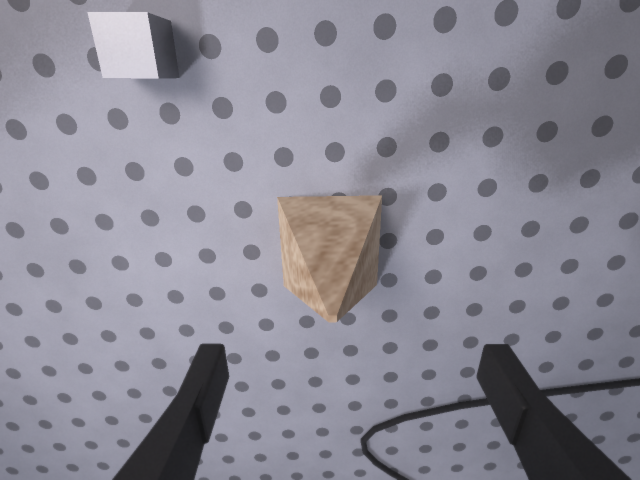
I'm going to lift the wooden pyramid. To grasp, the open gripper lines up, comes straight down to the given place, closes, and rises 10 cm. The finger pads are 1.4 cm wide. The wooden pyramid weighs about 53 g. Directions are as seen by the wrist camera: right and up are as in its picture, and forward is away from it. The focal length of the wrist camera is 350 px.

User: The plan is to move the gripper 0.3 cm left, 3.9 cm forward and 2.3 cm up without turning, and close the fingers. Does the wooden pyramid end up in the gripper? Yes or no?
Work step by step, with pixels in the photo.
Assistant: Open fingertips: [243, 284] and [435, 283]
Their height above the table: 4.8 cm
Way in: clear.
The fingers overlap it by 2.4 cm from their tips.
Width at the pads: 2.1 cm
Once gripped, the pads press on it about 20° from head-on.
Weight: about 53 g
Center of mass: [330, 258], 0.2 cm horizontally from the middle of where it's gripped
The pads can hold that.
Answer: Yes

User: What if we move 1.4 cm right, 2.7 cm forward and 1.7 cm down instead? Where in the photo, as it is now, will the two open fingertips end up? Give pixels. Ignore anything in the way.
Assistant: [275, 377] and [483, 378]

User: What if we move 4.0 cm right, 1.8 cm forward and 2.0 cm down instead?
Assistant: [335, 394] and [557, 395]
